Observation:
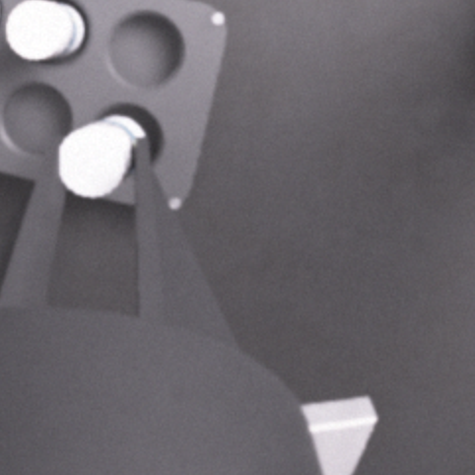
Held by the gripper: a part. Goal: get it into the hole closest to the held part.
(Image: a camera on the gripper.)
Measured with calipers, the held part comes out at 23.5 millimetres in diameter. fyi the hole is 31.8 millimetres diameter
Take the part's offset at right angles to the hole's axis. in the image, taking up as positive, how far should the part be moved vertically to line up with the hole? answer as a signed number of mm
-2.8 mm
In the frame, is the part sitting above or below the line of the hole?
Above
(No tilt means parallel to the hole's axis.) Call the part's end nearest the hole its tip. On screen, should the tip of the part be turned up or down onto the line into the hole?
up
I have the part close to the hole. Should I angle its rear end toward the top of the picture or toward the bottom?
Bottom
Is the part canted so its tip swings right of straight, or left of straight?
Right
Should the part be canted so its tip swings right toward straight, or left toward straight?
Left
